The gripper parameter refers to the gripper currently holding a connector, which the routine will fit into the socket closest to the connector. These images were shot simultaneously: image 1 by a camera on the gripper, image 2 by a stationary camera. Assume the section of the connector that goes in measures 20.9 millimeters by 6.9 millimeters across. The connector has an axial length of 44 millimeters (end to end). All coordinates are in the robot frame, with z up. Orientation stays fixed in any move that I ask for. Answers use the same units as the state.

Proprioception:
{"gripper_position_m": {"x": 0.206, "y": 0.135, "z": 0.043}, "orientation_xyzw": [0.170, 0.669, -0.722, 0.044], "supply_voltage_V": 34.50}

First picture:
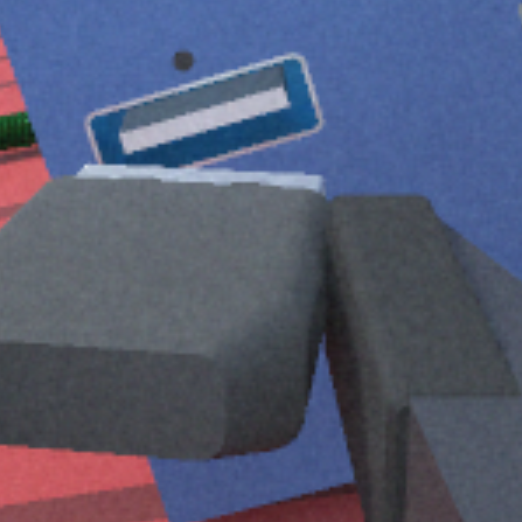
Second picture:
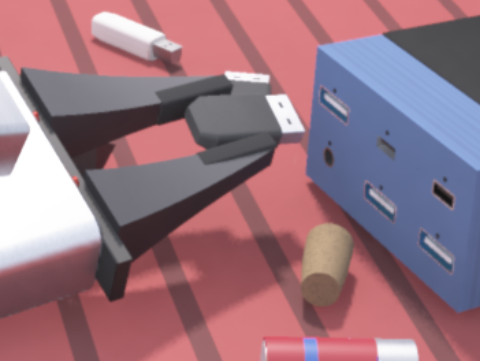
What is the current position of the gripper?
{"x": 0.206, "y": 0.135, "z": 0.043}
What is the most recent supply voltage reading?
34.50 V
